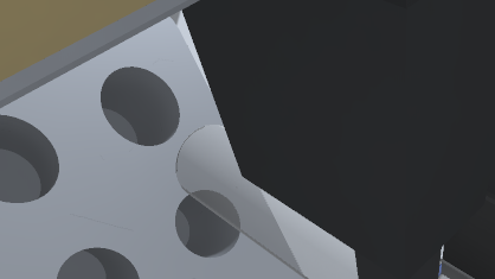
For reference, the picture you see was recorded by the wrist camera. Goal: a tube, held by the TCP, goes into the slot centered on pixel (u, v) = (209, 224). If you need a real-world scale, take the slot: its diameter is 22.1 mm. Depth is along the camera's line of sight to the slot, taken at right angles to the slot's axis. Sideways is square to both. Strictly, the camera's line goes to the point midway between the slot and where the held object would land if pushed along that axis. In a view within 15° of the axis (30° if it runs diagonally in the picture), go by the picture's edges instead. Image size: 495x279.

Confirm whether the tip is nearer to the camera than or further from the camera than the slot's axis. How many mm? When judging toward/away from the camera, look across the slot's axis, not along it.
Nearer, 2 mm
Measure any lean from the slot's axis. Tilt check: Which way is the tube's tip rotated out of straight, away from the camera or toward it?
The tip is rotated 10° toward the camera.
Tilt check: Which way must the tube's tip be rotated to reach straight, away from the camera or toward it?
The tip must be rotated 10° away from the camera.
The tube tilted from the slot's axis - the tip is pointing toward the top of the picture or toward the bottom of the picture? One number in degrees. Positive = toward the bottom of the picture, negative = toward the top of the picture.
-33
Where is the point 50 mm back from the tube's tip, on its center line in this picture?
(332, 244)
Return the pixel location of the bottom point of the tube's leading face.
(207, 192)
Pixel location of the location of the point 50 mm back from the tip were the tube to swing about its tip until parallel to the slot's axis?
(296, 125)
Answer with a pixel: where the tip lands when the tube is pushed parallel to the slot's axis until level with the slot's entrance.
(184, 170)
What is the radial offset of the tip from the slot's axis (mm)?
18 mm
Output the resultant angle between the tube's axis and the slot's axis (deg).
34°
